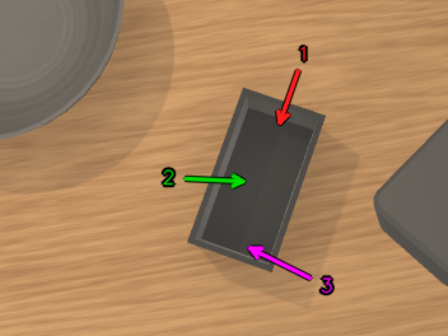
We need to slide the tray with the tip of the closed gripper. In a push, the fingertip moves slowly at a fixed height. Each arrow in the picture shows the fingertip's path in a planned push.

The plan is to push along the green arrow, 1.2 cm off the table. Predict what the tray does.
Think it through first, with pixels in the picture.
The push goes from (185, 178) to (243, 181).
In the picture, it goes mostly right.
The center of mass is at (257, 182).
The push's line passes through the center of mass.
Pushing right, through the center of mass, slides it with almost no turn.
Answer: It slides along with almost no turn.
